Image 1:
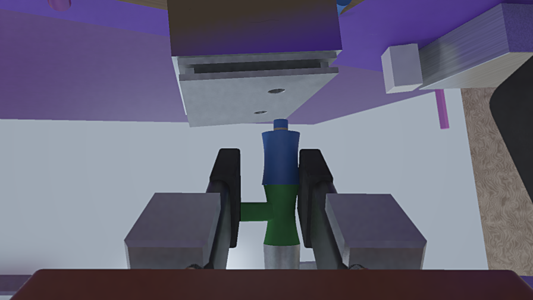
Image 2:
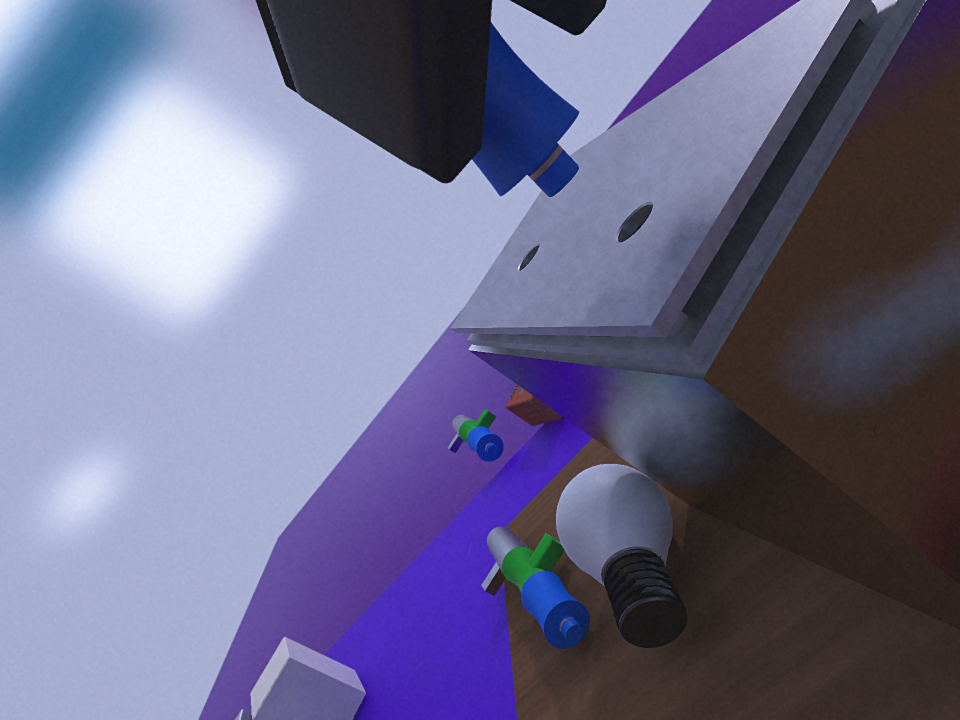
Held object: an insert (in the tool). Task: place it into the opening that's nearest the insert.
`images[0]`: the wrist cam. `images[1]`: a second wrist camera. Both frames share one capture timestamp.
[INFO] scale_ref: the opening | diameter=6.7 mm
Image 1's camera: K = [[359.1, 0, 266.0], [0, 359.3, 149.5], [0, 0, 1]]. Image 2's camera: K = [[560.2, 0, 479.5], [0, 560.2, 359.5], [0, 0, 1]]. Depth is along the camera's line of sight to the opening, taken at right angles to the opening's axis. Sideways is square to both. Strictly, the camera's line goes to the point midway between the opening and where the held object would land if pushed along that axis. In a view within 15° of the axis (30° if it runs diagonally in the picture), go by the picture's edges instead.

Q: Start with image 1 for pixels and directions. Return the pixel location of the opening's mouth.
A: (276, 91)
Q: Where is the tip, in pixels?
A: (280, 120)
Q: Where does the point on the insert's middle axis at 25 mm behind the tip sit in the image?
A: (281, 183)
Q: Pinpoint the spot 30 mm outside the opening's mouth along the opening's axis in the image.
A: (284, 167)
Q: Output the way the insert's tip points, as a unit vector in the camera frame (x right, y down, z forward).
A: [0.00, -0.99, 0.12]
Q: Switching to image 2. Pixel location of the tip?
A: (564, 182)
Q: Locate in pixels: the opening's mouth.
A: (633, 222)
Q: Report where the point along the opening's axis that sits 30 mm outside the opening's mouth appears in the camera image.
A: (467, 78)
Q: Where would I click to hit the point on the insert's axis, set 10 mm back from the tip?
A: (514, 130)
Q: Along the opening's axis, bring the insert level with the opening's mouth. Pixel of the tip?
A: (620, 230)
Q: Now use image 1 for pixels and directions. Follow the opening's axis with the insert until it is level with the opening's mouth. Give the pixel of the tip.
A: (277, 92)
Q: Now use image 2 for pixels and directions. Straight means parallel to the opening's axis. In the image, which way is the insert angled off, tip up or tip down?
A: Tip down
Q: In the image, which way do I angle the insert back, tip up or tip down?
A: Tip up
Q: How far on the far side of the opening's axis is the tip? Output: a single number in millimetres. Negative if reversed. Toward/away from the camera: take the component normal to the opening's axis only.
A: 2
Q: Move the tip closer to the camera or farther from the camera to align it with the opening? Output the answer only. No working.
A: closer
